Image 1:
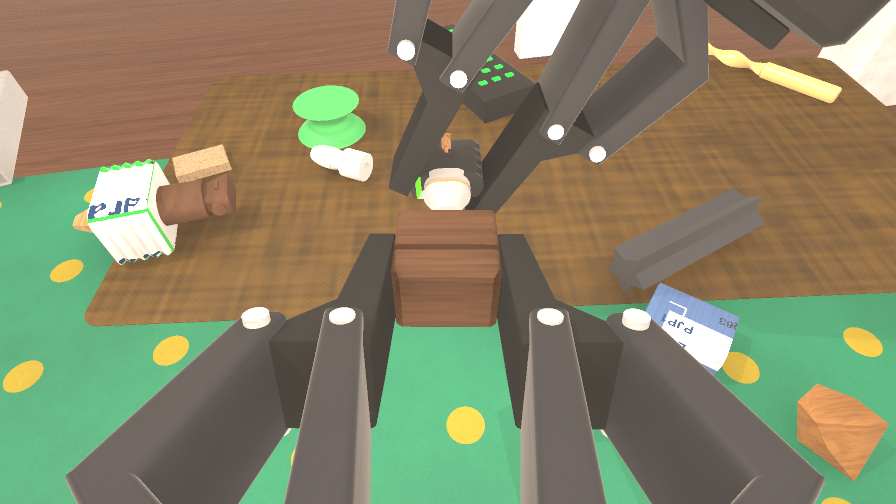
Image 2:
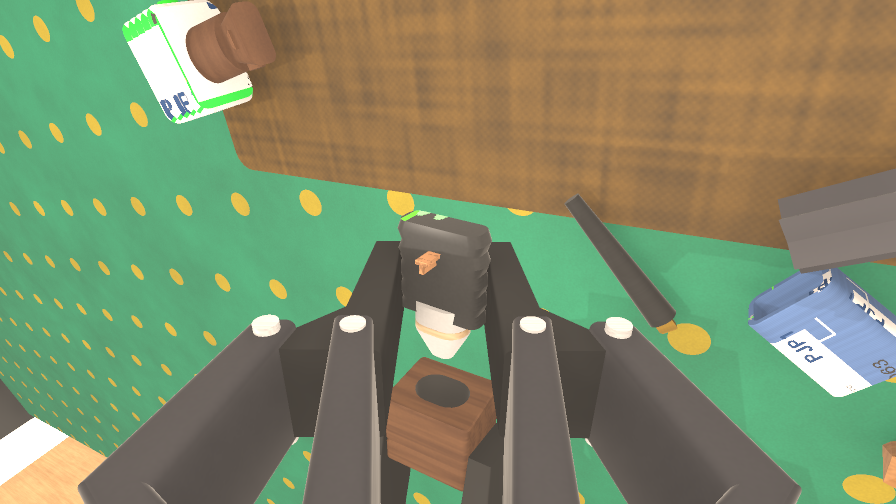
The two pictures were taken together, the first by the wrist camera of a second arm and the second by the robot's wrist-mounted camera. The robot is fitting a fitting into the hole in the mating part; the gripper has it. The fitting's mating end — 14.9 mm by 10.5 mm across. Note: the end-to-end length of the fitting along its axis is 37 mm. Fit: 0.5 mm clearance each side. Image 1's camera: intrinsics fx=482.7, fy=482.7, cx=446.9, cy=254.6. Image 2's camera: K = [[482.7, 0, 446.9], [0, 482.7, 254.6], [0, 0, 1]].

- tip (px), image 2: (442, 352)
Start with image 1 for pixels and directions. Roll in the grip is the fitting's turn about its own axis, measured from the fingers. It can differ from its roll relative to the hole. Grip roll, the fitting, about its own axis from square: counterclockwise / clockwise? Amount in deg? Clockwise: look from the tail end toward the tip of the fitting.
32° clockwise
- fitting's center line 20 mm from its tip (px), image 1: (447, 175)
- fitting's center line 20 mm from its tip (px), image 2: (443, 287)
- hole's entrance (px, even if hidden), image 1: (446, 240)
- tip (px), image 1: (446, 211)
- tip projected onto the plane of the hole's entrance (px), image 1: (446, 239)
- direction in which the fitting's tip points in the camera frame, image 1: [0.00, 0.67, -0.75]
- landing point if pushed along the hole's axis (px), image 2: (442, 390)
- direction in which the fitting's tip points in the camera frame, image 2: [-0.01, 0.90, 0.44]
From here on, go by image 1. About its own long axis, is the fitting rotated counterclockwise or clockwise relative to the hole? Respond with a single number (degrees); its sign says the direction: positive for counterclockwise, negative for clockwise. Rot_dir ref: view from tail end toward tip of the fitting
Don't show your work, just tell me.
-3
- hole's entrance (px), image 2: (442, 390)
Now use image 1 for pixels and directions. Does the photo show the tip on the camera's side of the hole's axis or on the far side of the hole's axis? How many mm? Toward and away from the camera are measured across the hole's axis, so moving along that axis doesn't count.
0 mm
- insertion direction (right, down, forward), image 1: [0.00, 0.67, -0.75]
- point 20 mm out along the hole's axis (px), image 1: (446, 199)
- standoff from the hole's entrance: 13 mm
